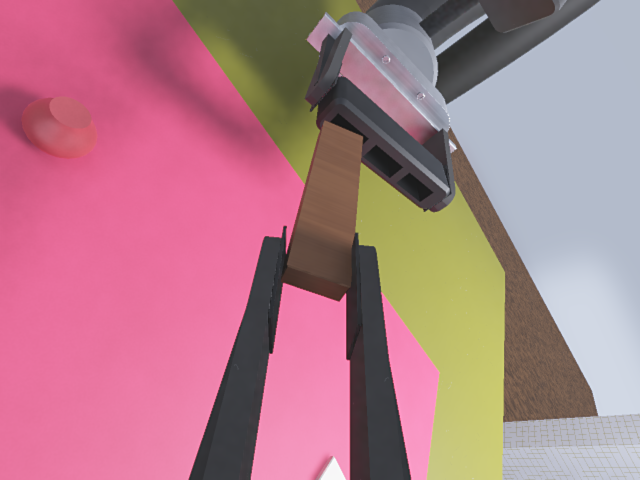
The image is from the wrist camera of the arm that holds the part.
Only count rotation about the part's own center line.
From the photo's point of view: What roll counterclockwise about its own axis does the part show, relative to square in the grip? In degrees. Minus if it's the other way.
-16
